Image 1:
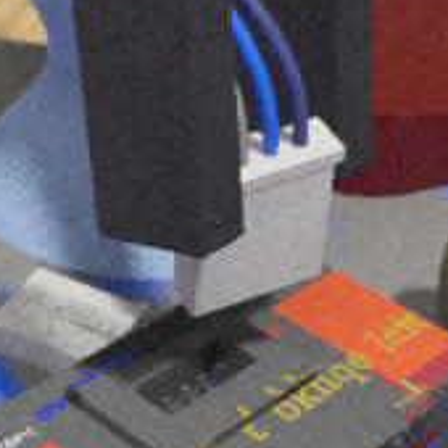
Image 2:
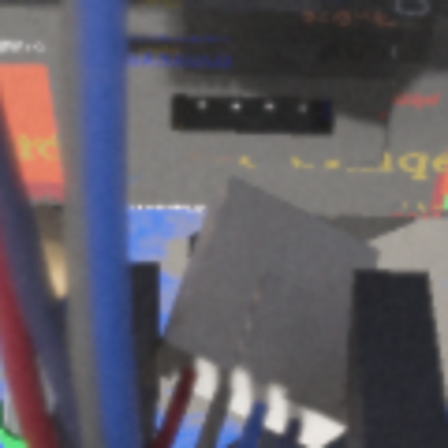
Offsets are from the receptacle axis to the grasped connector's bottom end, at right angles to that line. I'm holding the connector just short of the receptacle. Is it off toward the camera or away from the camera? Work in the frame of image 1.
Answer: It's off away from the camera.
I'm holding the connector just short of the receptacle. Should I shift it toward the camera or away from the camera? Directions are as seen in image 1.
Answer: I should shift it toward the camera.
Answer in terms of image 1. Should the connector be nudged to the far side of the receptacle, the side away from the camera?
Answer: No
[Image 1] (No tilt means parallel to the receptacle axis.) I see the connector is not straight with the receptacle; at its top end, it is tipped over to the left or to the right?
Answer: It is tipped to the left.
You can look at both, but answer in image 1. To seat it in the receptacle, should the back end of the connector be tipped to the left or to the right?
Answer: right
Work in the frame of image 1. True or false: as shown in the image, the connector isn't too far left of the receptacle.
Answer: True
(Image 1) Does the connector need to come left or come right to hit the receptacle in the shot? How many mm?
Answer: Left, 3.7 mm
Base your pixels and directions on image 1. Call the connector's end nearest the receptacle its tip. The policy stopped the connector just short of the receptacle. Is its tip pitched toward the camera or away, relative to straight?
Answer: Its tip is pitched away from the camera.
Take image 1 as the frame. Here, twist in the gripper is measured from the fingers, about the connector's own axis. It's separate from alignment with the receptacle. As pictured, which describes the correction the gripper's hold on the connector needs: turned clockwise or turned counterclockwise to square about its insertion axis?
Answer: It needs to be turned counterclockwise.
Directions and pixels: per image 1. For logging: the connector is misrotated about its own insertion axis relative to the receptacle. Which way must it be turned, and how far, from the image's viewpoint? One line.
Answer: counterclockwise 24 degrees
